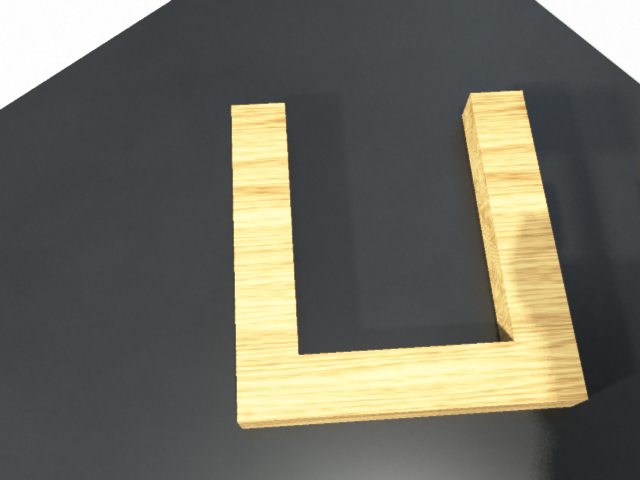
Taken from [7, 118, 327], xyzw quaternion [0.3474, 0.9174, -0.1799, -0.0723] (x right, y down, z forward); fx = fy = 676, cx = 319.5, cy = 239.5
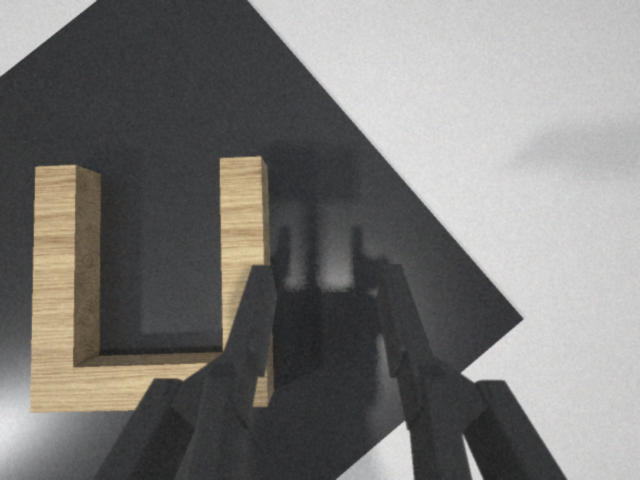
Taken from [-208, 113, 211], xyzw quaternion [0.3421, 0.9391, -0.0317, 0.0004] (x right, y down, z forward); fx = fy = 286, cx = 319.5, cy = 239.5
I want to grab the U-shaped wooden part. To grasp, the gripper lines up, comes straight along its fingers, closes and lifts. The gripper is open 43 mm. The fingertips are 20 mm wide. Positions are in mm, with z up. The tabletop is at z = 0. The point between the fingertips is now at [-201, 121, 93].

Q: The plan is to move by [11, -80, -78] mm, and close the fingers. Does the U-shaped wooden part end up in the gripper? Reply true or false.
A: true

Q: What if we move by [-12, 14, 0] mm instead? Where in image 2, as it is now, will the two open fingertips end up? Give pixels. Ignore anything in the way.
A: [318, 289] and [423, 289]

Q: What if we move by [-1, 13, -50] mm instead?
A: [305, 290] and [379, 289]

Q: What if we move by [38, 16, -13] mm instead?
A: [236, 360] and [331, 360]

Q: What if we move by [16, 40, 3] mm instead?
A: [306, 387] and [416, 388]

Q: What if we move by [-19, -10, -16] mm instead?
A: [298, 235] and [390, 235]

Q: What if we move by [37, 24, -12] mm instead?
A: [249, 374] and [345, 374]

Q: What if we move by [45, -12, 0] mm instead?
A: [172, 330] and [276, 330]

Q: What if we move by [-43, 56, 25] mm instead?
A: [477, 337] and [616, 337]
